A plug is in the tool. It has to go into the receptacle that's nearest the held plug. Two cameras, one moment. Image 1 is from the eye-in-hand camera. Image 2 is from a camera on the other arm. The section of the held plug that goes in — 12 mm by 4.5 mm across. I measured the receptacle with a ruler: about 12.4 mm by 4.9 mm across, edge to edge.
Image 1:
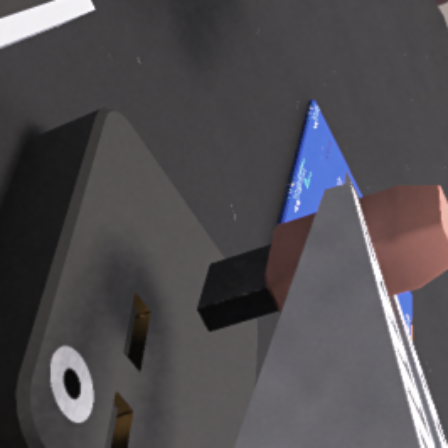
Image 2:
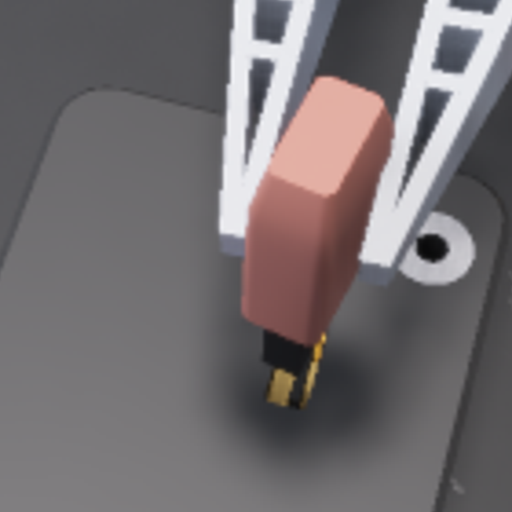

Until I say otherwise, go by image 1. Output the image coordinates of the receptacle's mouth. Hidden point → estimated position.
(137, 331)
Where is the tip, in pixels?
(208, 297)
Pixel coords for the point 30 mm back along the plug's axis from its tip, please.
(394, 239)
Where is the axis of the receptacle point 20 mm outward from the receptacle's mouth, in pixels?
(253, 290)
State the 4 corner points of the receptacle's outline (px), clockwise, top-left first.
(135, 291), (151, 311), (140, 373), (123, 352)
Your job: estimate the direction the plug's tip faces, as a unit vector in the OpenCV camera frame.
[-0.91, 0.34, 0.24]
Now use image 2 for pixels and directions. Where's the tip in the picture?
(302, 327)
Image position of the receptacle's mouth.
(297, 359)
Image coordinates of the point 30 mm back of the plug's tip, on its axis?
(320, 182)
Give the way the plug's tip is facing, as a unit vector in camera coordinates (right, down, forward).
[0.09, 0.45, 0.89]
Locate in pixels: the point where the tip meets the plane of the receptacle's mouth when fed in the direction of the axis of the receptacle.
(292, 373)
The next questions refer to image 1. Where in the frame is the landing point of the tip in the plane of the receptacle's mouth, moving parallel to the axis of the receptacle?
(139, 321)
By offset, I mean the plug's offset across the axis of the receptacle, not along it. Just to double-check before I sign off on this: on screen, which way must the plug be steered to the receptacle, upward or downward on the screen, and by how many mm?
Downward, 1.2 mm
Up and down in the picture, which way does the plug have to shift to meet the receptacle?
Down
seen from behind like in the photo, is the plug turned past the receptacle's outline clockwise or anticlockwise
clockwise
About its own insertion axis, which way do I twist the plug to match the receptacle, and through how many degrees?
Counterclockwise, through 11 degrees.
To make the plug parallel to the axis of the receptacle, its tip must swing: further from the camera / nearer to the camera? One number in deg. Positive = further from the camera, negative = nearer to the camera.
1
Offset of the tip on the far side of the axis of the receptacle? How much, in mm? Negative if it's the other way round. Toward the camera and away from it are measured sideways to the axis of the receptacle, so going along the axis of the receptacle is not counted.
1.5
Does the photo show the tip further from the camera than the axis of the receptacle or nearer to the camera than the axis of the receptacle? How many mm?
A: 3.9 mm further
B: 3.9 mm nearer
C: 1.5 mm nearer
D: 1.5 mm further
D
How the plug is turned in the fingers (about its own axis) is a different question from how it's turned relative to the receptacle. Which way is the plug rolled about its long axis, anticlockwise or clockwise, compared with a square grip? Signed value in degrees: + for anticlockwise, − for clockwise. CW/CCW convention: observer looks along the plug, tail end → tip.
-11
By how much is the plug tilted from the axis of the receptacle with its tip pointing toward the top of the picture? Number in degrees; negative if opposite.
2
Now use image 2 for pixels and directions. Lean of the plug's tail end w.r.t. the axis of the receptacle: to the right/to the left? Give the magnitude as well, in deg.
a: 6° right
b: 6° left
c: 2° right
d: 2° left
d
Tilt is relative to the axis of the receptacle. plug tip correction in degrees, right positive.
-2
